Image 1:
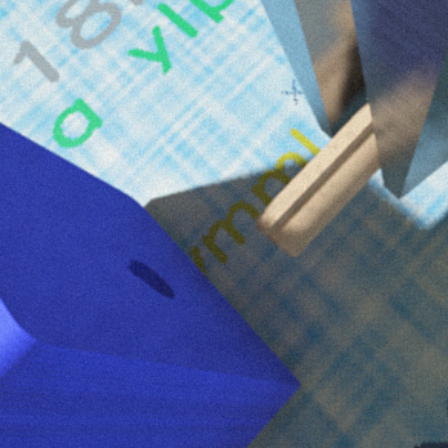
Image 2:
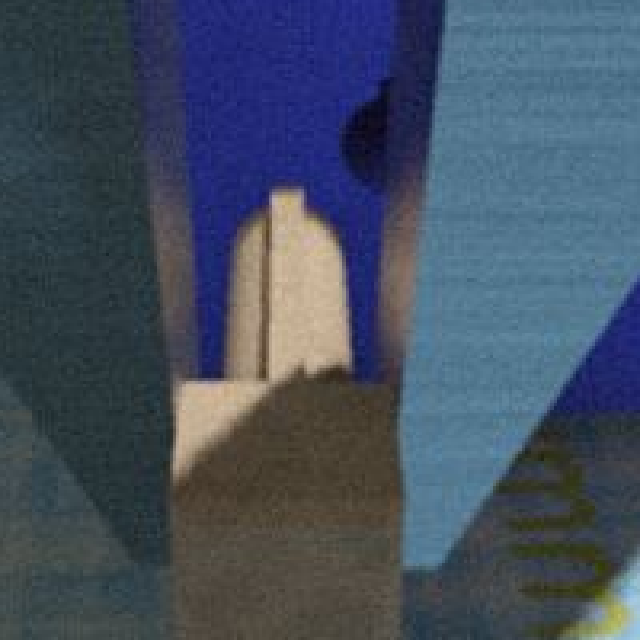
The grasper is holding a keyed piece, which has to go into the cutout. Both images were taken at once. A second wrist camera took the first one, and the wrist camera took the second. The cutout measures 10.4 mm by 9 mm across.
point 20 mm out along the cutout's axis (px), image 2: (416, 245)
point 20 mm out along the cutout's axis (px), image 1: (244, 184)
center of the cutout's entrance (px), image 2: (391, 144)
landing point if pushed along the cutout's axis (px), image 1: (195, 324)

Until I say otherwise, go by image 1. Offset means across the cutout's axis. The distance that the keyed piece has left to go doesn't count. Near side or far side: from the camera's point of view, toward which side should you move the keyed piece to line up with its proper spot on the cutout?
Far side

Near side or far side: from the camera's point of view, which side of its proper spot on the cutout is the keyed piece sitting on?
Near side
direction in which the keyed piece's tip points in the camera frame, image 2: [0.00, -0.55, 0.84]

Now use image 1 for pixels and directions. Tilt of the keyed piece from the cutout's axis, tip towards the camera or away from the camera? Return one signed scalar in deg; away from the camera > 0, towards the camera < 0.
4.0
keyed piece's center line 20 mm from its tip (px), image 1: (363, 146)
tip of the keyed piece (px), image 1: (274, 239)

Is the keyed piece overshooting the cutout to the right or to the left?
right

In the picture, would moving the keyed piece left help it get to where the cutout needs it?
Yes
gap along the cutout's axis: 17.1 mm
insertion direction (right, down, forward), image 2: [-0.04, -0.59, 0.80]
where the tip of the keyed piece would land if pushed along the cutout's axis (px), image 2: (279, 166)
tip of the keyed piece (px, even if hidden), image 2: (287, 252)
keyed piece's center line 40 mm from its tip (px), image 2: (287, 532)
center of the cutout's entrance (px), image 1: (152, 278)

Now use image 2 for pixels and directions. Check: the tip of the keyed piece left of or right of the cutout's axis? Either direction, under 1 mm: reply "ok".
left
